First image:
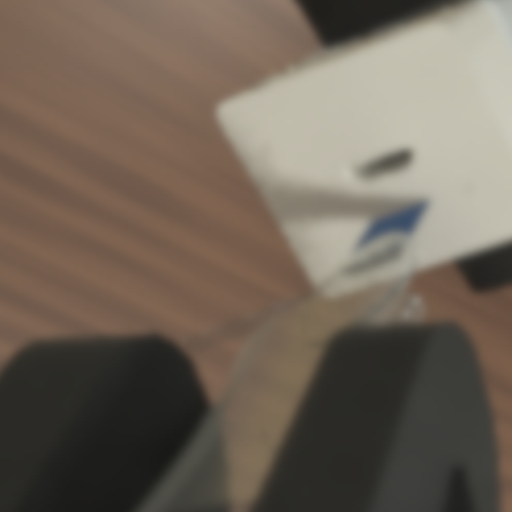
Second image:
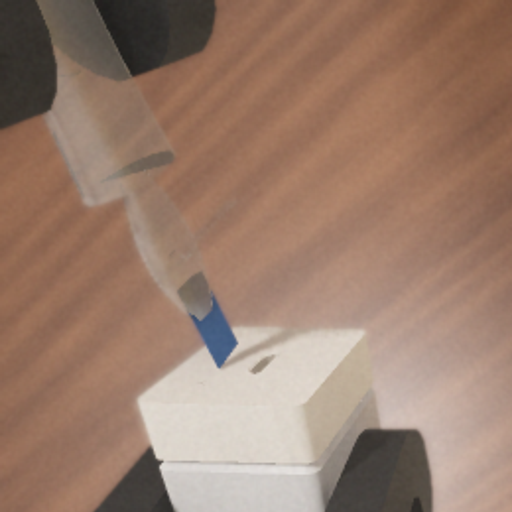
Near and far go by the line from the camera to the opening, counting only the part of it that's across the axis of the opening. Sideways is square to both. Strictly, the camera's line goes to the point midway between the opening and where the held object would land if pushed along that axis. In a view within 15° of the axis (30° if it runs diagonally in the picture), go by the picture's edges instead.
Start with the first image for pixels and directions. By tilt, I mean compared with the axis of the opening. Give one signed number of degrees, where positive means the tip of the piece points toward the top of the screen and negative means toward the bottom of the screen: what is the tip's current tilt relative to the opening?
9

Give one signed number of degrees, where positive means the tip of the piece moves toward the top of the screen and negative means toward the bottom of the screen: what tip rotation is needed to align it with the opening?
-9

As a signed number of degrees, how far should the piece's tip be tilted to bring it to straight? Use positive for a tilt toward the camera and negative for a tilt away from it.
+9°

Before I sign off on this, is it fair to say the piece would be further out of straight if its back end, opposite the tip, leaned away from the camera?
No

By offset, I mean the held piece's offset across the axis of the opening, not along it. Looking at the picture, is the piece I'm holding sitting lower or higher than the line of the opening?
lower

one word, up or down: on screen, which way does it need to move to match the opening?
up
